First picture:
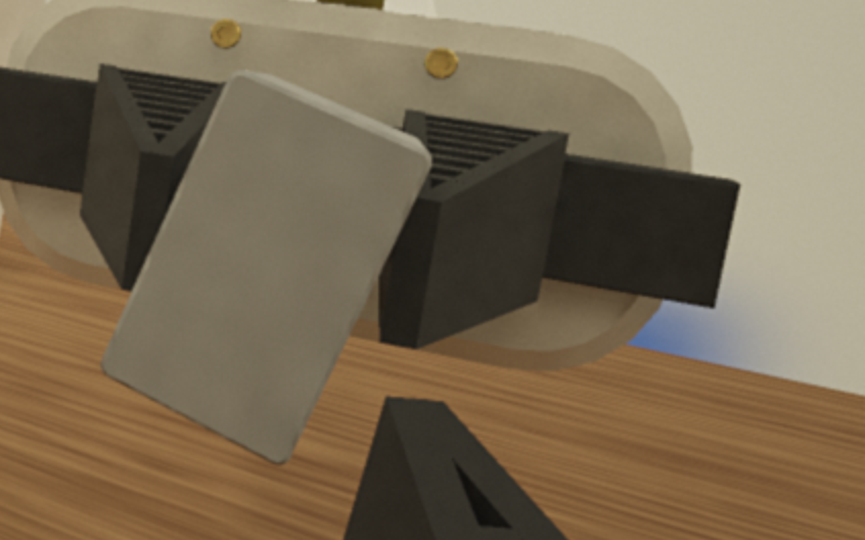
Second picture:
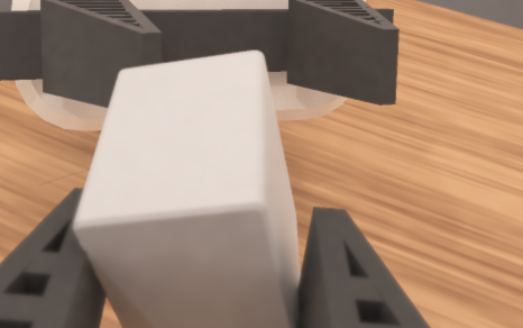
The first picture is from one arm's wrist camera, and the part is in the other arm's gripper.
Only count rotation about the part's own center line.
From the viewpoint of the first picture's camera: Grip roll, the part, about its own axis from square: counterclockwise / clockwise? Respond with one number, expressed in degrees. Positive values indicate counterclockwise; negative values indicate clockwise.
-15
